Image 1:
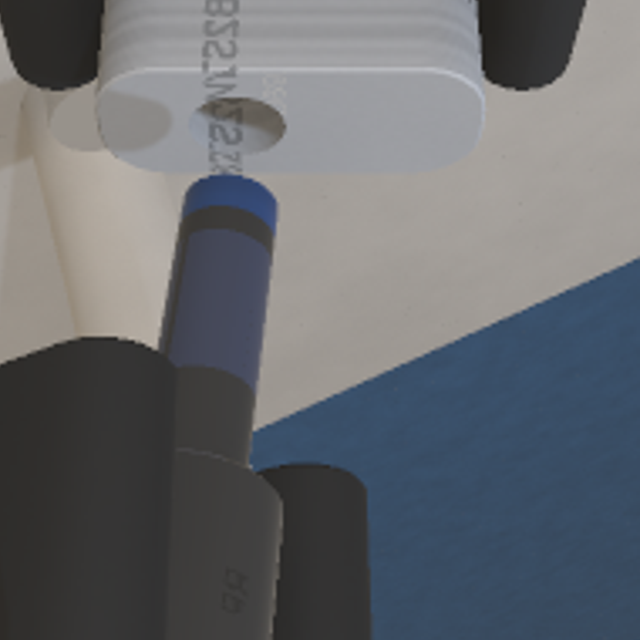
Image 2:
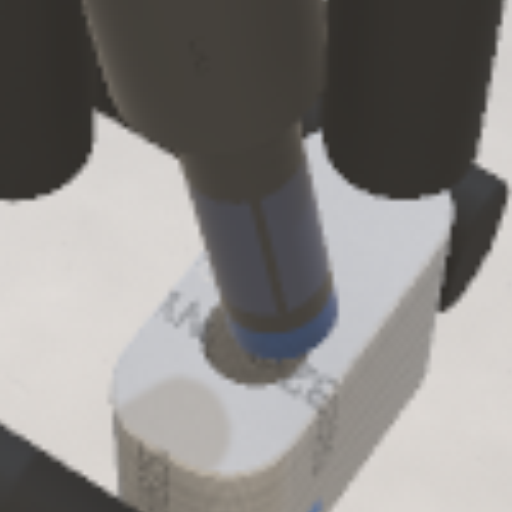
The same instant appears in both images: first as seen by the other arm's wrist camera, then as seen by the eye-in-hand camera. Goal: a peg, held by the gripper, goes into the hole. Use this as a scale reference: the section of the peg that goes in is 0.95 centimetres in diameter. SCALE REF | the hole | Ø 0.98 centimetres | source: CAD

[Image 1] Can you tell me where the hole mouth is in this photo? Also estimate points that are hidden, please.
(237, 127)
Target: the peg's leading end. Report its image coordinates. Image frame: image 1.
(230, 206)
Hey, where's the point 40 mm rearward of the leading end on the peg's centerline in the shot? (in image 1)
(176, 574)
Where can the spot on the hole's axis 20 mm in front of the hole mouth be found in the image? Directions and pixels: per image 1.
(232, 299)
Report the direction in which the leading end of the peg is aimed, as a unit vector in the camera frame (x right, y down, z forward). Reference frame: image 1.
[0.08, -0.74, 0.66]
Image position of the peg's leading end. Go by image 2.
(282, 311)
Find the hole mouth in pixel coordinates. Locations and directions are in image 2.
(256, 338)
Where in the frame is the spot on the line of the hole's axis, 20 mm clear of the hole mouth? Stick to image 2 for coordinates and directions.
(260, 208)
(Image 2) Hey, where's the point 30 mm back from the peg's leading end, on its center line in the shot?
(227, 93)
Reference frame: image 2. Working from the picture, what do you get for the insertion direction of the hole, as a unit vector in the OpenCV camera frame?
[0.01, 0.51, 0.86]
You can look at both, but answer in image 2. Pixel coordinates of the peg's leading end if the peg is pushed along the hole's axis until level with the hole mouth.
(279, 358)
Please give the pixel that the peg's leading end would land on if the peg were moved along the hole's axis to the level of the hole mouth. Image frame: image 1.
(232, 143)
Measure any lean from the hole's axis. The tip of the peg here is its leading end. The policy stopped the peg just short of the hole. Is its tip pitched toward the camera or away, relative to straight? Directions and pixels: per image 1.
Its tip is pitched away from the camera.
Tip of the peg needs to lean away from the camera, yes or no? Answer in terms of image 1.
No
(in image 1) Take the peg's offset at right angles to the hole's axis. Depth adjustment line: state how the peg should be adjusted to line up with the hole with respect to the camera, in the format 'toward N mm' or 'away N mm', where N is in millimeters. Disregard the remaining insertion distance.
toward 2.9 mm
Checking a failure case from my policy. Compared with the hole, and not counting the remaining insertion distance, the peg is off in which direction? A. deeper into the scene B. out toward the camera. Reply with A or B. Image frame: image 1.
A
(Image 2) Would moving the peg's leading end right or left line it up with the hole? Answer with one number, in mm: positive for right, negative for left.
-2.2
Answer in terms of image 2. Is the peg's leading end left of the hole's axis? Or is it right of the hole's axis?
right
